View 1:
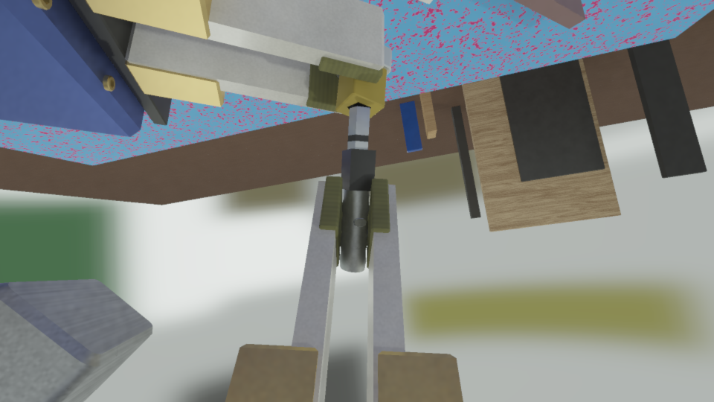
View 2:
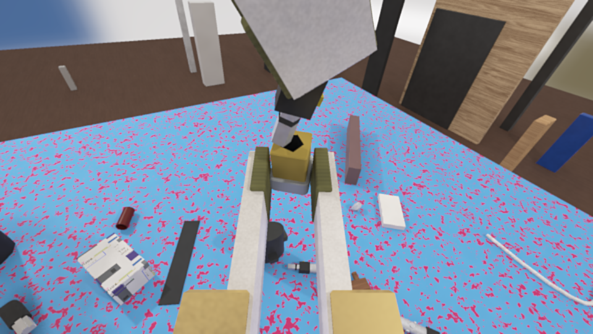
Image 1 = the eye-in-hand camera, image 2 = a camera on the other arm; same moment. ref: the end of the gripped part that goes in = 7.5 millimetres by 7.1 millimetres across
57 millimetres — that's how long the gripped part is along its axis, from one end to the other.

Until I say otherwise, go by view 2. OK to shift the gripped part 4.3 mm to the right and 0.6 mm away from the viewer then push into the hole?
No. Swing the gripped part's tail end 19 deg to the left and 7 deg toward the viewer, pivoting on its tip. Turn it 11 deg clockwise, as seen from its tail end. Then make that move, and guide it straight in.
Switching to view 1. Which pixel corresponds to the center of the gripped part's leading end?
(360, 108)
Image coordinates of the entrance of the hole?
(359, 109)
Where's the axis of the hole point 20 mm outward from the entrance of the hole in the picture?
(354, 160)
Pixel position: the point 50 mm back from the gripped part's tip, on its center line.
(353, 249)
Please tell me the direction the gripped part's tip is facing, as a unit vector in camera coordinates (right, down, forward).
[0.05, -0.99, -0.09]
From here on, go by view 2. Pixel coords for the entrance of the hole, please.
(291, 142)
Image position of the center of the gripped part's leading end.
(280, 139)
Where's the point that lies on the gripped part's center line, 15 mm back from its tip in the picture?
(292, 105)
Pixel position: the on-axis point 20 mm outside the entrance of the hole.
(291, 99)
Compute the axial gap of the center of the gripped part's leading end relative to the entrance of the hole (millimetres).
2.4 mm
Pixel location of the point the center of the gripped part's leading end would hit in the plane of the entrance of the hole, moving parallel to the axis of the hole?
(280, 144)
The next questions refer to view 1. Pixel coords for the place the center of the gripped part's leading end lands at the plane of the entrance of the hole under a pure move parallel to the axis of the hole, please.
(361, 102)
